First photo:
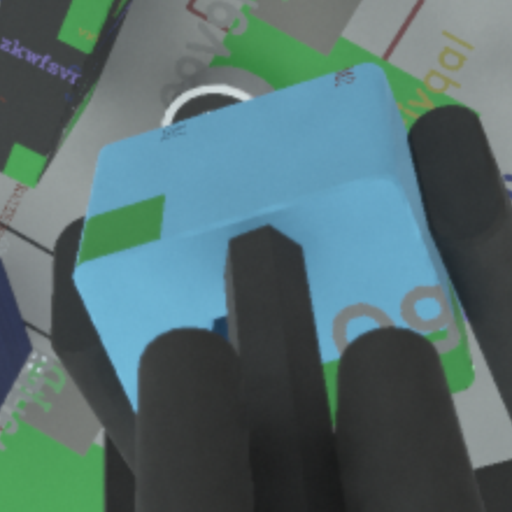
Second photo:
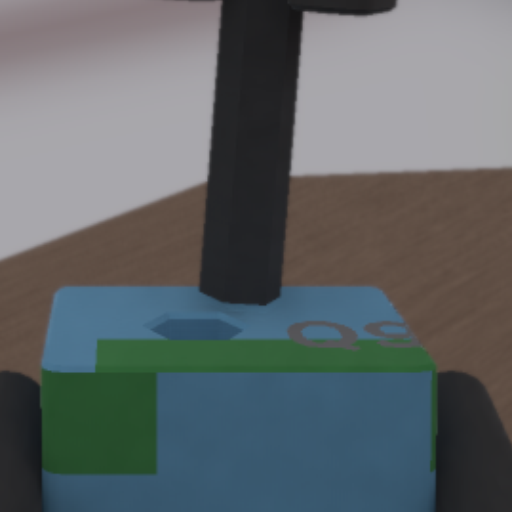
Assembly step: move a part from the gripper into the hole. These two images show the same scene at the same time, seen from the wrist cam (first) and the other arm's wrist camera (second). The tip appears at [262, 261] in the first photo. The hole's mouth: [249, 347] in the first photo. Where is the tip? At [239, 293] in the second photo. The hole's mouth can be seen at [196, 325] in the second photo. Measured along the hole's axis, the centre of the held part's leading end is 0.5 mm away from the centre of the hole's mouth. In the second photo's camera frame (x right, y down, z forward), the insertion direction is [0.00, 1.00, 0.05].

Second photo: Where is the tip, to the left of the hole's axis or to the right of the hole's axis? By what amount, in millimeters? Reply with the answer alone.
right, 4 mm
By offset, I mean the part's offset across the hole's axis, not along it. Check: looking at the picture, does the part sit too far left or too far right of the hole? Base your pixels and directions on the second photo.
Too far right
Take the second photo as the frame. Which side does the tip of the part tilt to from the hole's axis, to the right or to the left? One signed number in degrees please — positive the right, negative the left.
-4
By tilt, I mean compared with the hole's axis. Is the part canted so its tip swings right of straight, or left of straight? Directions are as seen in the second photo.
Left
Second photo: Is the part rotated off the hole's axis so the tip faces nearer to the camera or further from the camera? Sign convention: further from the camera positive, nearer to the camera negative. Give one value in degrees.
0
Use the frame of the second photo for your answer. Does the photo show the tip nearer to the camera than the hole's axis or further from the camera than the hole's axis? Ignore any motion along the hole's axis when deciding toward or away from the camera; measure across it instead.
further
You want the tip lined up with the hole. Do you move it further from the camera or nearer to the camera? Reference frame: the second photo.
nearer
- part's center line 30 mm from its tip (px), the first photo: [287, 461]
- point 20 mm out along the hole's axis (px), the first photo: [246, 484]
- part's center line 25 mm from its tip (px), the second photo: [259, 47]
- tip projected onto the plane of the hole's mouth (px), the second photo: [239, 298]
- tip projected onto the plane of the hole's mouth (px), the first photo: [262, 258]
